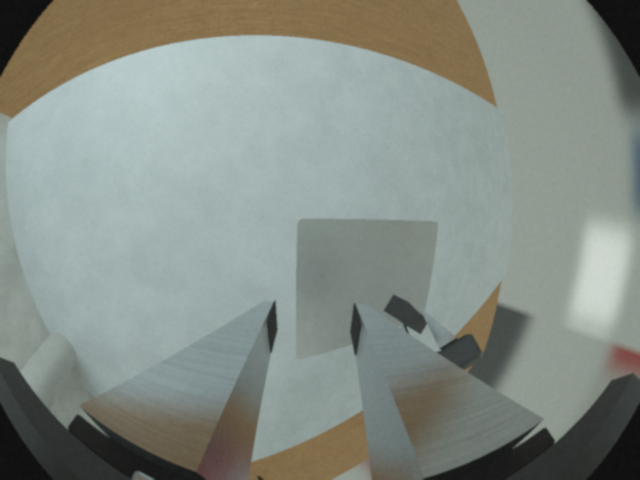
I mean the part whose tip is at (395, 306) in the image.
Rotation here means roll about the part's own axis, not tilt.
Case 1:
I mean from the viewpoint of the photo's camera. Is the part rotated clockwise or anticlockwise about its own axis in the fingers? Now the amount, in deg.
anticlockwise, 31°
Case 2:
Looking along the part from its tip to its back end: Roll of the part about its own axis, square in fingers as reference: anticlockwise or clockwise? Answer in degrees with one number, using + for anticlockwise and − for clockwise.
31
